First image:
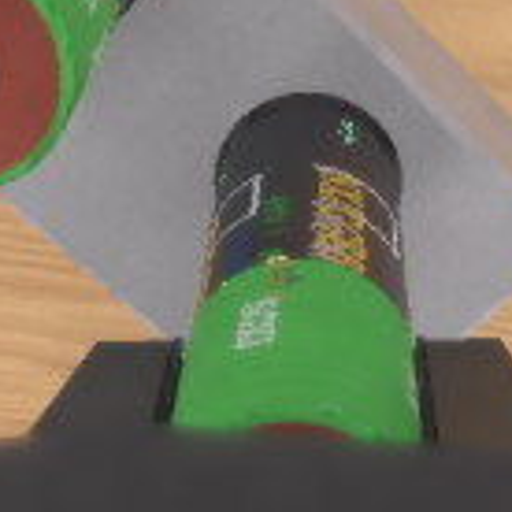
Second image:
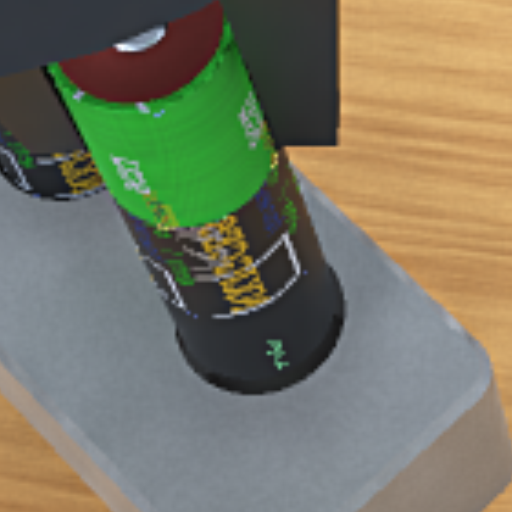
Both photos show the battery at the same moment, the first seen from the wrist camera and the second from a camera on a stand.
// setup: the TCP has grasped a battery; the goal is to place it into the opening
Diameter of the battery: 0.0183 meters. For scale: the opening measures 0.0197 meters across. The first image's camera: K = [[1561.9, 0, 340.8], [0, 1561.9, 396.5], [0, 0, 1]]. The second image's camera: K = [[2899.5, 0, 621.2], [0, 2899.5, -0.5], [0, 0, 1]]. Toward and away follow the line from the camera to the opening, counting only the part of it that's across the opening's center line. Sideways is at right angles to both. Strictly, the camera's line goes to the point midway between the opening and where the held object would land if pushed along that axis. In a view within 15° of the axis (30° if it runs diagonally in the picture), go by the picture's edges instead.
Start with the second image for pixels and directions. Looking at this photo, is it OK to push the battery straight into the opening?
Yes. It's lined up and straight, so guide it straight in.
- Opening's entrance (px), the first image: (308, 184)
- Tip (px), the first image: (308, 191)
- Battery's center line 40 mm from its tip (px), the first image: (300, 364)
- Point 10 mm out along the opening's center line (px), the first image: (306, 218)
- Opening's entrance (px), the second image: (260, 315)
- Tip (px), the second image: (256, 306)
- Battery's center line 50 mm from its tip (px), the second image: (169, 100)
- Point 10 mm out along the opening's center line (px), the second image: (244, 278)
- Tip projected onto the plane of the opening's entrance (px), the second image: (260, 315)
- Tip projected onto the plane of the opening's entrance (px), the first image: (308, 184)
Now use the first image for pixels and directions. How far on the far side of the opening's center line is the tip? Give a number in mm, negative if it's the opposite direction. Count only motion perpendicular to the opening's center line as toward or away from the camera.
0.0
